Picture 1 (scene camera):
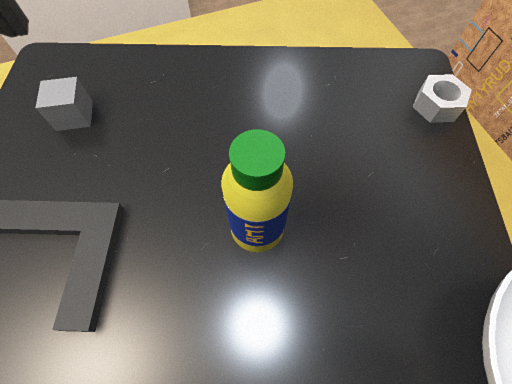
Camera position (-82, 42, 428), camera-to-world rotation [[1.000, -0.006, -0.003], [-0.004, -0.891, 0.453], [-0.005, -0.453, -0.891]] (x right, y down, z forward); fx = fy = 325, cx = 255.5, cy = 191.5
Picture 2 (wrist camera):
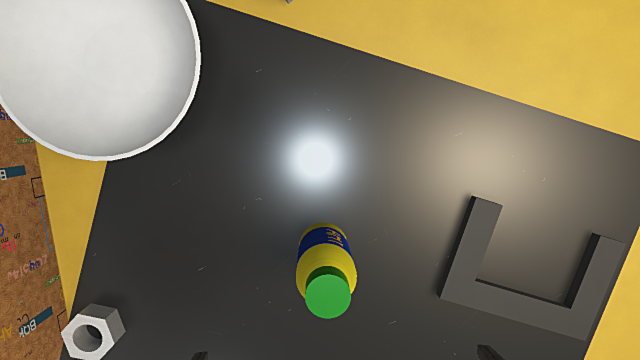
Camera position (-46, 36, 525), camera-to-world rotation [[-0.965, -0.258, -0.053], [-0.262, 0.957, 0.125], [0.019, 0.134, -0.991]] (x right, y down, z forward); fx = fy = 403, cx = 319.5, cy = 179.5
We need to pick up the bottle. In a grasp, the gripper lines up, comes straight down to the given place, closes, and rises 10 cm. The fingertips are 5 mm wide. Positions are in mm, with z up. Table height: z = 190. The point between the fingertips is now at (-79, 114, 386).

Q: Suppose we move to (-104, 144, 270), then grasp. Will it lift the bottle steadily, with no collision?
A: No

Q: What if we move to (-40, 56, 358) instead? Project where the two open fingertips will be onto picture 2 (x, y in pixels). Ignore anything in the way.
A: (166, 169) and (406, 165)

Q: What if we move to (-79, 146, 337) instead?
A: (218, 357) and (418, 352)
